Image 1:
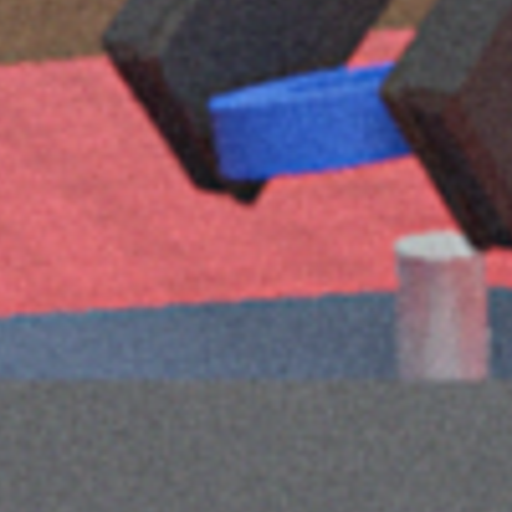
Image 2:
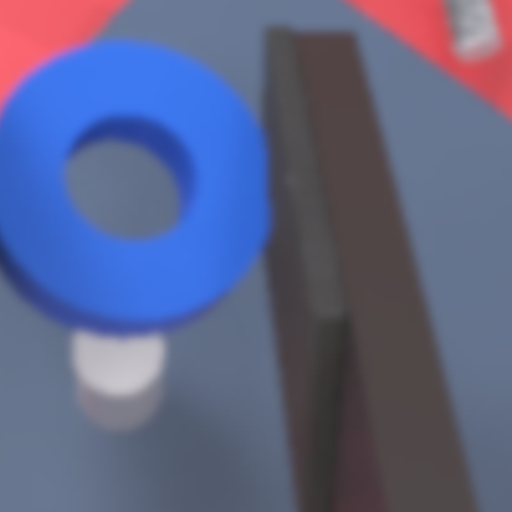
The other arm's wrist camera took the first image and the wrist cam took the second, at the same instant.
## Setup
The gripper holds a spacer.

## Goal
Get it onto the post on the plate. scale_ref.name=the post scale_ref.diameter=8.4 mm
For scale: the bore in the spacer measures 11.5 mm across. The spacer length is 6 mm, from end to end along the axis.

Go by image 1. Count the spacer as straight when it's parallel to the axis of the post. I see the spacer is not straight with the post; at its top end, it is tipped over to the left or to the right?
It is tipped to the left.

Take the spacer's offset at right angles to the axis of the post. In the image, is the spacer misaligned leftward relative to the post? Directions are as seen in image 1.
Yes

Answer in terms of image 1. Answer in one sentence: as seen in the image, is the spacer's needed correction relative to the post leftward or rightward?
Its needed correction is rightward.

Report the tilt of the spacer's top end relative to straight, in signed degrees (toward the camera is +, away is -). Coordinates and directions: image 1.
-7°

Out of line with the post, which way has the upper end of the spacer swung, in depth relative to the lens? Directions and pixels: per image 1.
Away from the lens

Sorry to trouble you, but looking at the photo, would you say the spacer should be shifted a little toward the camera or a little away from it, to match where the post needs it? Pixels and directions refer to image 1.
away

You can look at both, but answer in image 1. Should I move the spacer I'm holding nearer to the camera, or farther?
I should move it farther.

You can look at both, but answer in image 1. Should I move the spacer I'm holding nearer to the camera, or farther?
I should move it farther.
